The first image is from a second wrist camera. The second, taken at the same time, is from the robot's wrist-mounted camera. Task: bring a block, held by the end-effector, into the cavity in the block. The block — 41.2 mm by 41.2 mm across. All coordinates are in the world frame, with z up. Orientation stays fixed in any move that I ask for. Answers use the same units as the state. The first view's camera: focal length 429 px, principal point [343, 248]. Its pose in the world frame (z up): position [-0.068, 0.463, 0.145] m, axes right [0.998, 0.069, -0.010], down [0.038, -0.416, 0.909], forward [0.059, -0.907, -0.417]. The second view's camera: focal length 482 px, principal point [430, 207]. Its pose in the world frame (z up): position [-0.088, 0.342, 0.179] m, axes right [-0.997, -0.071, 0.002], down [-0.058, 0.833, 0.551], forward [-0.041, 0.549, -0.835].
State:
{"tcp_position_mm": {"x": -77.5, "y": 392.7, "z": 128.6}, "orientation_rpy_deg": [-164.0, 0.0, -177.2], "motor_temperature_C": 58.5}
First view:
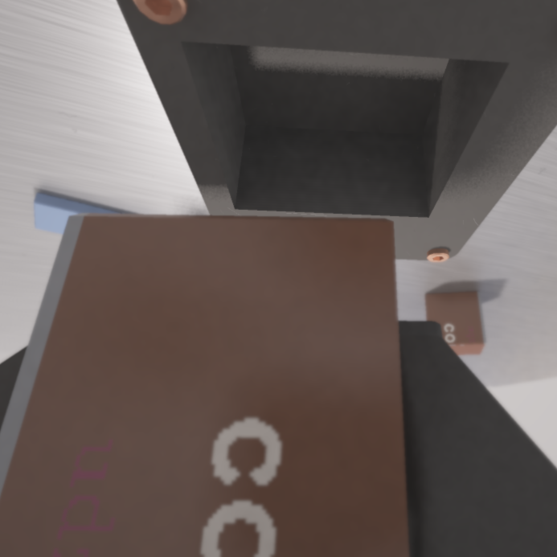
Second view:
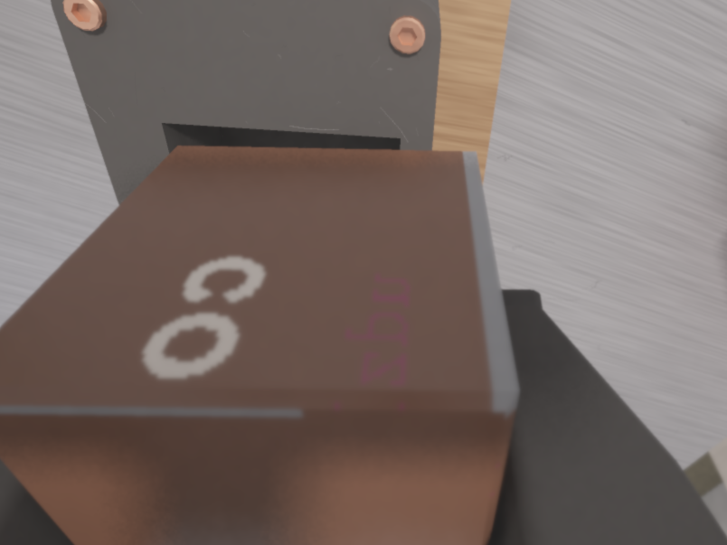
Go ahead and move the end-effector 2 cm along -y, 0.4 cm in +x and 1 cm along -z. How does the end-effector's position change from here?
{"x": 4.0, "y": -20.0, "z": -10.0}
